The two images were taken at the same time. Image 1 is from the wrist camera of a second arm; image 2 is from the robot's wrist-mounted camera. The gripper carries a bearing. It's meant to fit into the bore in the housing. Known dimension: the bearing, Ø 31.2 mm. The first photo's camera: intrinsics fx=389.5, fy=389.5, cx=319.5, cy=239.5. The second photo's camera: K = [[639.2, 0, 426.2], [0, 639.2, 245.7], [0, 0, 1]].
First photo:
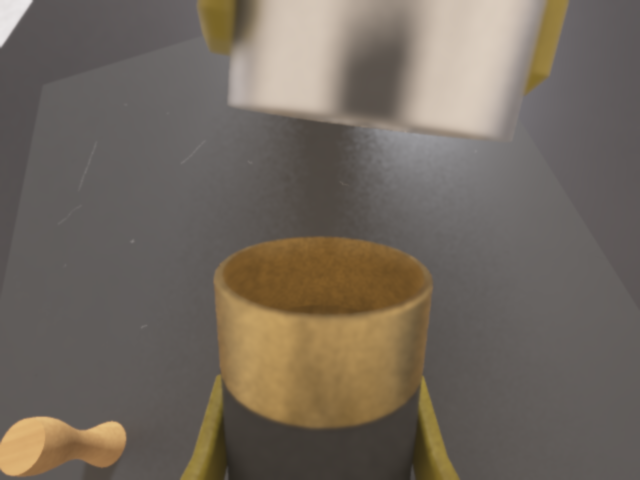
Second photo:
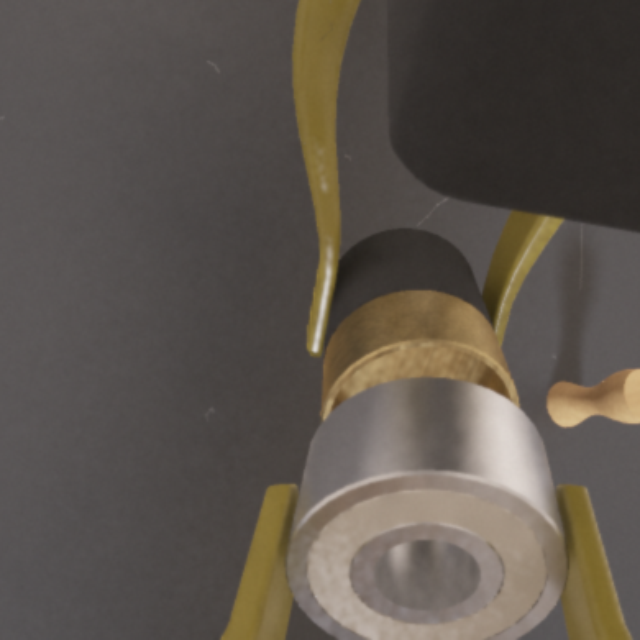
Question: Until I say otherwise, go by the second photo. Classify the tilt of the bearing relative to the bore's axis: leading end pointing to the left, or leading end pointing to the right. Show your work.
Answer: Leading end at (427, 472)
10 mm back along its center line: (427, 538)
If it were straight, that would be at (436, 537)
The difference has a component of 9.7 px to the left
At about 8.59 px/mm, that's 9.7 / 8.59 = 1.1 mm
Its back end leans asin(1.1 / 10) = 6° that way, so its leading end points to the right
So: right
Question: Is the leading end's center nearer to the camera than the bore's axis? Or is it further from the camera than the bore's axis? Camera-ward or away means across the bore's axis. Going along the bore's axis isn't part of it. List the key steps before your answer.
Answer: The second photo: leading end at (427, 472), bore at (421, 423)
The first photo: leading end at (365, 124), bore at (323, 267)
Let g be the gap along the axis, d the offset away from the second photo's camera, and s the offset to the right in the second photo
s ≈ -0.3 mm
In the second photo it looks 6.2 mm out along the axis: 0.67 g + 0.74 d = 6.2
In the first photo it looks 16.7 mm out along the axis: 0.93 g + 0.35 d - 0.13 s = 16.7
Solving: g = 22.4 mm, d = -11.9 mm
So: nearer
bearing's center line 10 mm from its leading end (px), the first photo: (379, 29)
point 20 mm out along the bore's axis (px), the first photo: (326, 138)
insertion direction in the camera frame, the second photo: [-0.11, -0.44, 0.89]
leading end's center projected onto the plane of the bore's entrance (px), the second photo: (411, 368)
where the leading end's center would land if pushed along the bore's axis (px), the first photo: (356, 298)
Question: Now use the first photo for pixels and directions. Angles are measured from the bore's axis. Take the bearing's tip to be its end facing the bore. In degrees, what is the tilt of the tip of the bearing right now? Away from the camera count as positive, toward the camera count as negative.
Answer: -2°
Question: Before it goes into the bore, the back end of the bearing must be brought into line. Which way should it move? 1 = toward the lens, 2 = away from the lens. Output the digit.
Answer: 1
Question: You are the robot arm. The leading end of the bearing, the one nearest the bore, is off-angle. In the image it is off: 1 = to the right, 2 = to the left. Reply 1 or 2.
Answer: 2
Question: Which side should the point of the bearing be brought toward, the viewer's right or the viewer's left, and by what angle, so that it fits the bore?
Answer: The viewer's right, 6°
